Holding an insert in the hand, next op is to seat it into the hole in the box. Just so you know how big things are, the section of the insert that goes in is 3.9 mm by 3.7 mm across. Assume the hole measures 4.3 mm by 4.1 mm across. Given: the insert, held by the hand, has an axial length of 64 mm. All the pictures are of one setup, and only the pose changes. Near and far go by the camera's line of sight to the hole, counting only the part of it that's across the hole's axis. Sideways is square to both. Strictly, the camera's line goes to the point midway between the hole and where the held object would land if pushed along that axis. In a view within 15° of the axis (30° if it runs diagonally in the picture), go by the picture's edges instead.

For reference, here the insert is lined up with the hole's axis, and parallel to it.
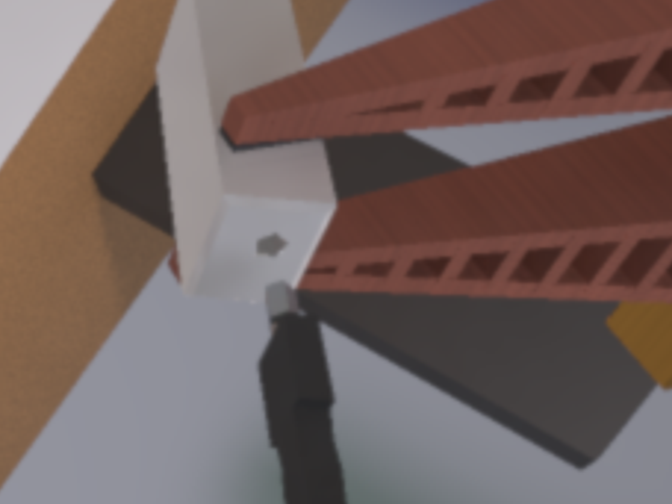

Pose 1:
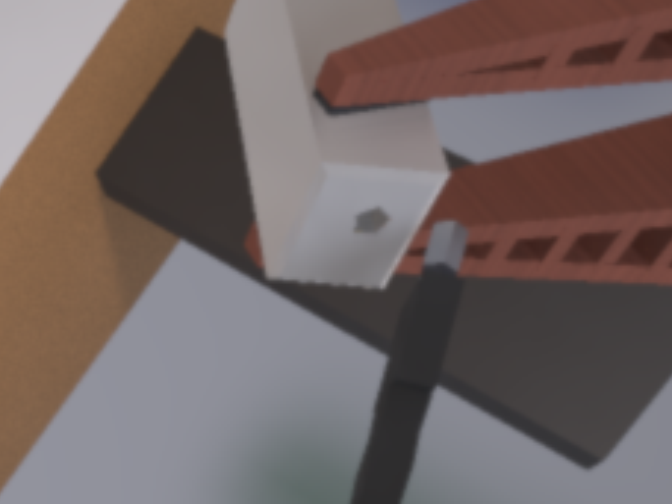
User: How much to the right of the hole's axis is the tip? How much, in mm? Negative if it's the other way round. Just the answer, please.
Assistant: 8
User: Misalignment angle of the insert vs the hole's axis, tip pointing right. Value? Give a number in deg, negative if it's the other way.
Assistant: 23.5
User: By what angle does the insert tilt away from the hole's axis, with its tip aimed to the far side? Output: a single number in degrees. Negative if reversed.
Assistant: -9.0
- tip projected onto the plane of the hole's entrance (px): [447, 219]
